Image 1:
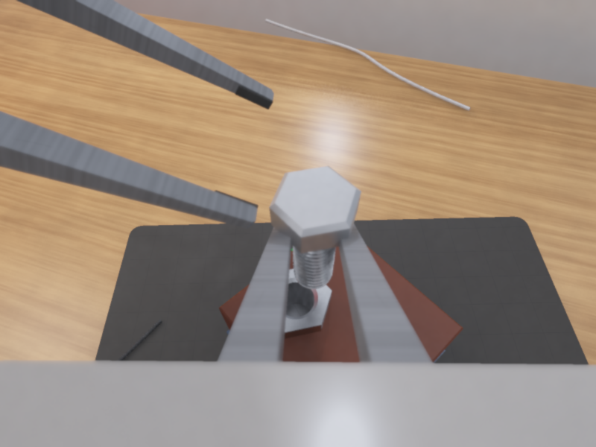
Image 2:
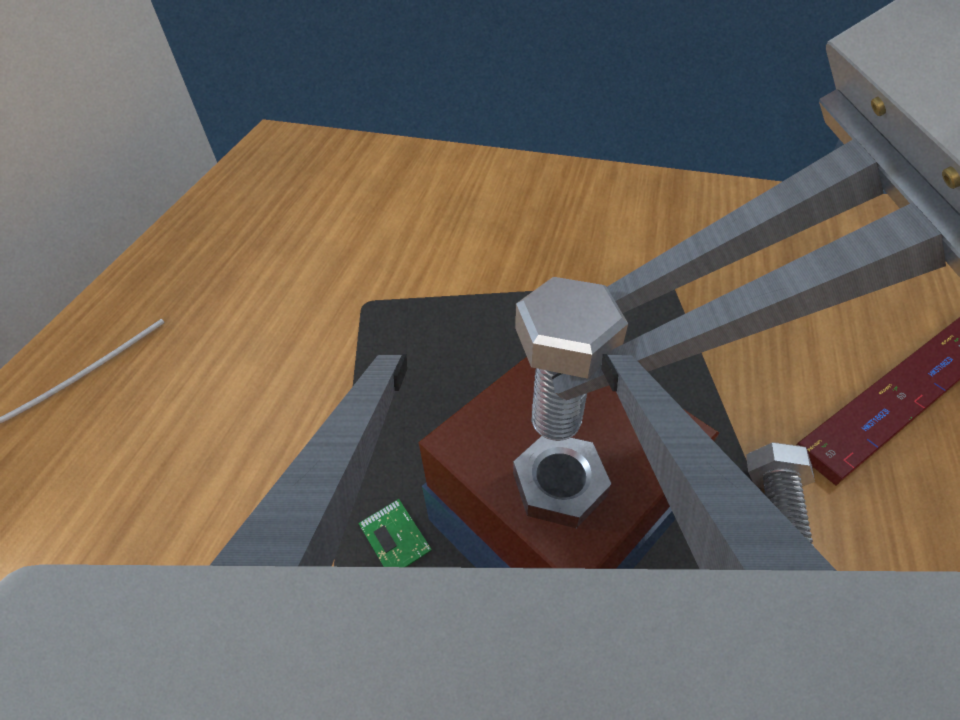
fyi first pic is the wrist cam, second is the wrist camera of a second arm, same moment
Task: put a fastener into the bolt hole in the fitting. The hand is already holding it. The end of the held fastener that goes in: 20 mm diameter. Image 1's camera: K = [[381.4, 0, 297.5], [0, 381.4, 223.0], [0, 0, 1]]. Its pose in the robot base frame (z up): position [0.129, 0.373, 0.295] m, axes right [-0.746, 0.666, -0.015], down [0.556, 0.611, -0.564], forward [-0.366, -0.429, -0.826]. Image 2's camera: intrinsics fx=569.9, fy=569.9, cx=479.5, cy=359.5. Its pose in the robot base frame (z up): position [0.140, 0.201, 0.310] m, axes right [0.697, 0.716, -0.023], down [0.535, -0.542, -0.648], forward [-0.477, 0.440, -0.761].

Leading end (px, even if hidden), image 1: (313, 272)
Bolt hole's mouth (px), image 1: (295, 297)
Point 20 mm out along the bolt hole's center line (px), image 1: (295, 282)
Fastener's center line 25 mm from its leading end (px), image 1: (313, 247)
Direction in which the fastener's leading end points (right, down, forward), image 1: [0.02, 0.56, 0.83]
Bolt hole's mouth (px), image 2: (561, 472)
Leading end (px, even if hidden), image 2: (556, 421)
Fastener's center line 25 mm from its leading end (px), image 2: (561, 382)
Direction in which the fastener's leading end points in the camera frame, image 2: [0.02, 0.65, 0.76]
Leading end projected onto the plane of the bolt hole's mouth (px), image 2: (551, 453)
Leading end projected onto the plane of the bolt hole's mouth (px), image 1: (312, 292)
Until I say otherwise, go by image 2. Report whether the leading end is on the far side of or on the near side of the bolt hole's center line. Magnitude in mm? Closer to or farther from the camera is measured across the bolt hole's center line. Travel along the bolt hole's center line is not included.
8.2 mm to the far side
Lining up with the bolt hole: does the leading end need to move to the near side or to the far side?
Near side
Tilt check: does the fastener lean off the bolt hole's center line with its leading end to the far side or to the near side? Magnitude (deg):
0 deg
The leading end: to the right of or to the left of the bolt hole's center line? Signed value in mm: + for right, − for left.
-5.4
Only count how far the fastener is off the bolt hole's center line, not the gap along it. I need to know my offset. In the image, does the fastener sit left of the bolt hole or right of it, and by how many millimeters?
Left of it, 5.4 mm
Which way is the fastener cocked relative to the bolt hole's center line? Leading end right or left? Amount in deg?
0 deg
